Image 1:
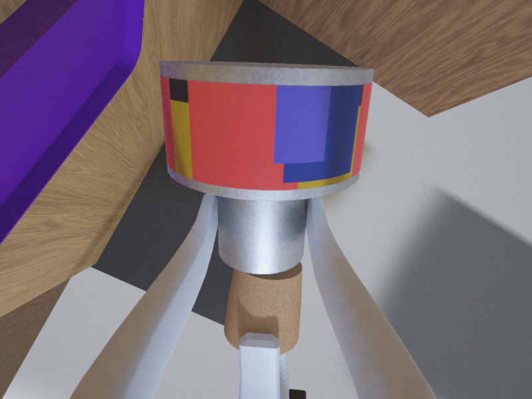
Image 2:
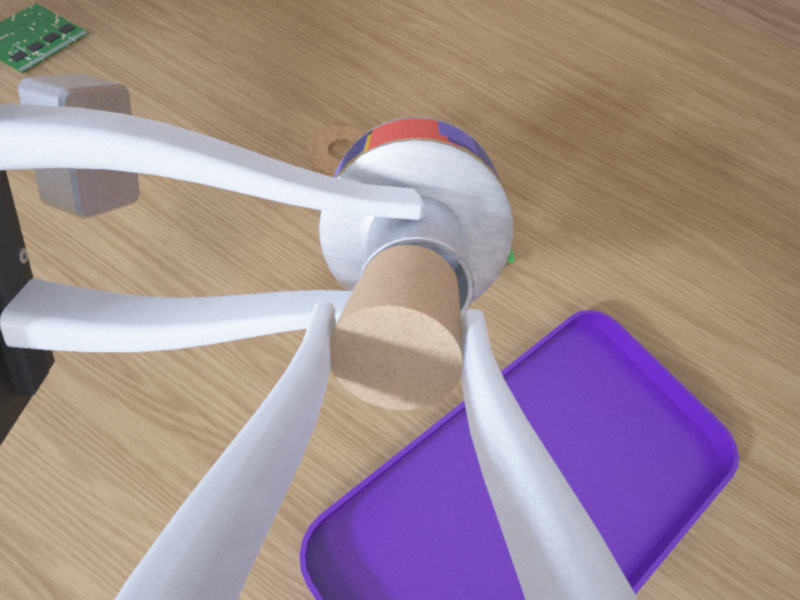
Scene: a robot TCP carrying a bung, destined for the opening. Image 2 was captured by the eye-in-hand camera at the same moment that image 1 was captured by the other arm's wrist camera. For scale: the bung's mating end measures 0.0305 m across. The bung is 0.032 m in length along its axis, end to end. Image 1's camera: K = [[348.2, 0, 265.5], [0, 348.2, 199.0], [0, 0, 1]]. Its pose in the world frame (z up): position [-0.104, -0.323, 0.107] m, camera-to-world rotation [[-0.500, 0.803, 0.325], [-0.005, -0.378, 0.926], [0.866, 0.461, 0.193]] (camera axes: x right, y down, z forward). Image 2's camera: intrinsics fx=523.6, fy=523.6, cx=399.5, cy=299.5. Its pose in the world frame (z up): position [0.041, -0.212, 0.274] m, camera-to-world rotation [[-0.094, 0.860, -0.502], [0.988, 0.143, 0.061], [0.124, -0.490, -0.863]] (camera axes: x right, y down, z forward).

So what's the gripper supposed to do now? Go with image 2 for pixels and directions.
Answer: Swing the bung's rear end 6 degrees right and 3 degrees to the near side, pivoting on its leading end. Shift the bung 1.7 mm right and 3.7 mm to the far side. Then guide it straight in.
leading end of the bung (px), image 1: (269, 262)
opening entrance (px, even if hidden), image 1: (261, 250)
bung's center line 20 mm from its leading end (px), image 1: (264, 305)
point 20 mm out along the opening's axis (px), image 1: (259, 291)
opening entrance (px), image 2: (416, 290)
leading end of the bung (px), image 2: (410, 287)
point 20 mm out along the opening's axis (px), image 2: (416, 329)
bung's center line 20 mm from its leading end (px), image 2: (400, 329)
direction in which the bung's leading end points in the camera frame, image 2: [0.14, -0.57, 0.81]
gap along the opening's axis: 4.3 mm
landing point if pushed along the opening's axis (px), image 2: (410, 279)
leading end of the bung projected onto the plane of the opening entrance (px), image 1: (269, 253)
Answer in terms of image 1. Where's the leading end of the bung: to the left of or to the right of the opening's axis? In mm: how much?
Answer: 3.4 mm right
